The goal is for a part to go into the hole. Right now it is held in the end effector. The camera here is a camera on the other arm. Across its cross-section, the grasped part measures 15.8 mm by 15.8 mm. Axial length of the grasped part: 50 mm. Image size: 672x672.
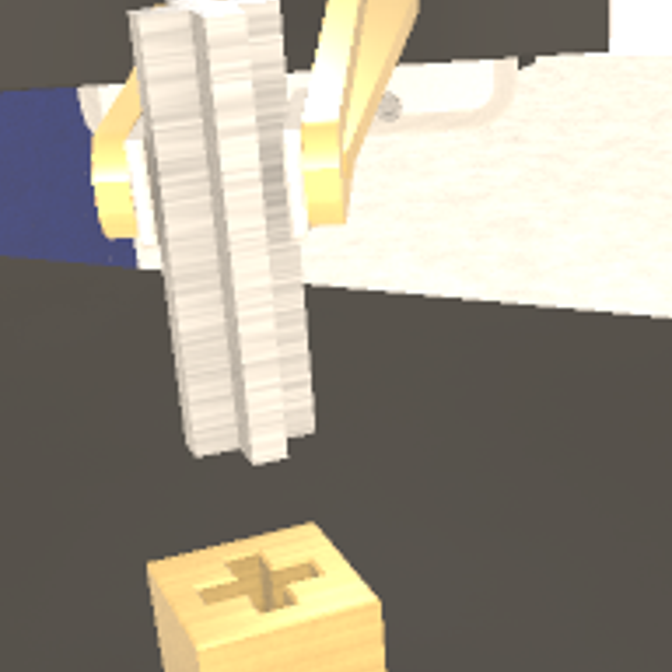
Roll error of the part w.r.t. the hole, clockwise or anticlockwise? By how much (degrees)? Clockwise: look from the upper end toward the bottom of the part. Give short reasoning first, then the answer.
Across its bottom, its midline runs from (191, 450) to (309, 426)
Matched to the hole, that would run from (191, 451) to (309, 426)
So it's rolled about 0°
So: 0°
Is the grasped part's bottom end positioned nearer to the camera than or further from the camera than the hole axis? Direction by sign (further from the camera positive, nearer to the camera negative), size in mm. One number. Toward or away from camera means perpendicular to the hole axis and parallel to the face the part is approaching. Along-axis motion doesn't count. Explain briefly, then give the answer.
Bottom at (251, 438), hole at (259, 580)
Gap along the axis ≈ 21.6 mm
Pushed straight in, it lands at (268, 585)
Its miss has a component of 6.7 px nearer to the camera
Scale that way ≈ 3.64 px/mm
Offset = 6.7 / 3.64 = 1.8 mm
So: -1.8
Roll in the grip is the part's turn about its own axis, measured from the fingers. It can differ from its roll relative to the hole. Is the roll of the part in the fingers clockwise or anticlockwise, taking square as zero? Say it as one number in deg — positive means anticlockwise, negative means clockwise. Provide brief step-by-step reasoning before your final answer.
Across its bottom, its midline runs from (191, 450) to (309, 426)
Square in the fingers, that would run from (189, 441) to (313, 435)
So it's rolled about 23° anticlockwise
So: 23
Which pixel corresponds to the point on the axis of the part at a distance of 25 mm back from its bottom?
(229, 240)
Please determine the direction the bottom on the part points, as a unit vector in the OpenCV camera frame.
[0.06, 0.84, 0.54]
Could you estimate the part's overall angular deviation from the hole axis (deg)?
1
